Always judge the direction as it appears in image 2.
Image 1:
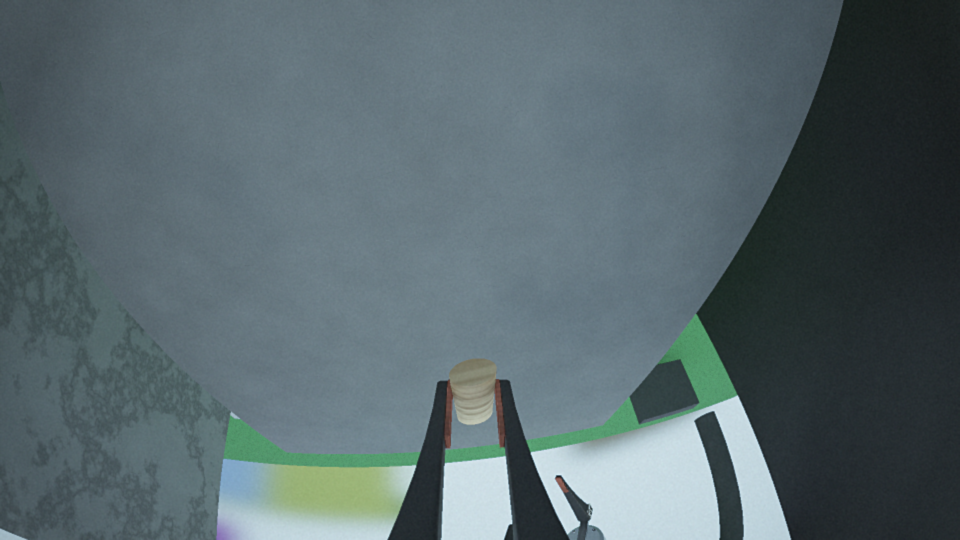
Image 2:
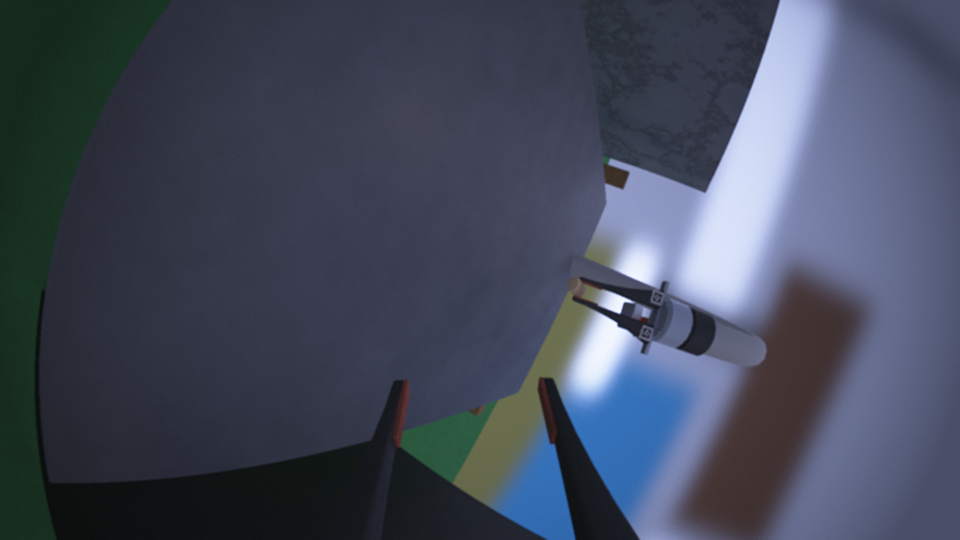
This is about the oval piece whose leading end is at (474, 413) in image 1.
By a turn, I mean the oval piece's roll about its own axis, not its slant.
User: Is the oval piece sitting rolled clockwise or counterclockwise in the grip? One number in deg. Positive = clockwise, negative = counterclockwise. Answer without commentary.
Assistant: 13
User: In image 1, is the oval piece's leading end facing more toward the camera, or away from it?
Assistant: Away
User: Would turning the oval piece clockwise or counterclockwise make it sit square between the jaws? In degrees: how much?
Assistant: Counterclockwise, 13 deg
